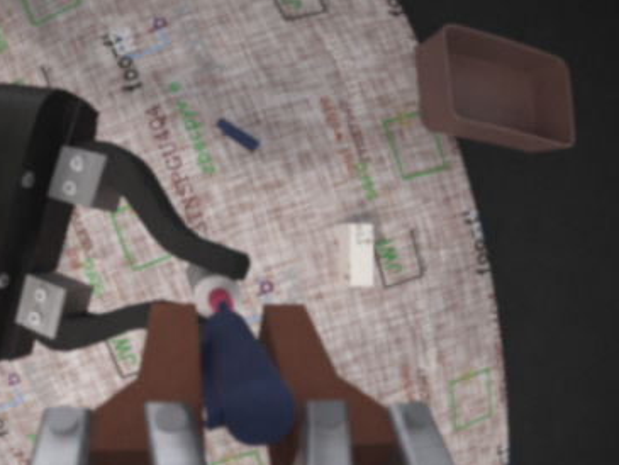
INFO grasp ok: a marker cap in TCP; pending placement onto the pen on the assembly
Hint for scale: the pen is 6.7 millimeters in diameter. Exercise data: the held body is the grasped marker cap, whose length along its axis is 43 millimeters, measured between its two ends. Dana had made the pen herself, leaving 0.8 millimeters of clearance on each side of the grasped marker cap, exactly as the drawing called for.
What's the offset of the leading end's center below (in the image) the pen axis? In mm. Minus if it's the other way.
1
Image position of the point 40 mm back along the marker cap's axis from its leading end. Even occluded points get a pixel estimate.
(256, 405)
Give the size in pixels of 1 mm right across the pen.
3.9
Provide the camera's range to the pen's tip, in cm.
11.8 cm
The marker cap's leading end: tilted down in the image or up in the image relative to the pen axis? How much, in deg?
0.0°
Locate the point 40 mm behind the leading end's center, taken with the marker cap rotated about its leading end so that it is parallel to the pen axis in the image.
(256, 405)
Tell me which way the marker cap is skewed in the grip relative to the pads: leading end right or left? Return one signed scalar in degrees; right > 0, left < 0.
0.0
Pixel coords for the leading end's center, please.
(225, 331)
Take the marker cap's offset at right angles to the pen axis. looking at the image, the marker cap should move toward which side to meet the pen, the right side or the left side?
the right side
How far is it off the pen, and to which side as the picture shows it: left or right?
2 mm to the left
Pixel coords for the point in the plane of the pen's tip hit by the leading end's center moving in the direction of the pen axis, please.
(218, 316)
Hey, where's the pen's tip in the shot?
(225, 312)
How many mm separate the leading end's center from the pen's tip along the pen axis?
Hard to tell from nearly end-on: probably 11 to 24 mm. A side view would settle it.
